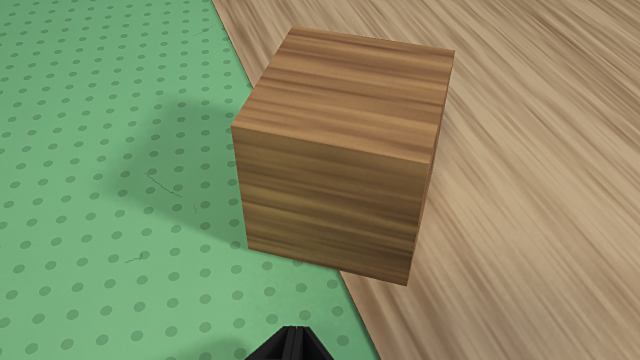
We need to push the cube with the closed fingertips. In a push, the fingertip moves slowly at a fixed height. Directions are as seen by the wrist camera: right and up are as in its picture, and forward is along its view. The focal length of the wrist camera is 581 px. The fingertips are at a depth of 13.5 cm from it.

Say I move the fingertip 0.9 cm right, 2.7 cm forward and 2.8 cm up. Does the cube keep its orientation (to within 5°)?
Yes

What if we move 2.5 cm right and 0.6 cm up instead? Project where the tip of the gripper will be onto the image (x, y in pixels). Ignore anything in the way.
(402, 322)

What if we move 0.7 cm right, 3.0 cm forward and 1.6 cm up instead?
(323, 261)

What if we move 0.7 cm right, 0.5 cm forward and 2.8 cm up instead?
(325, 228)
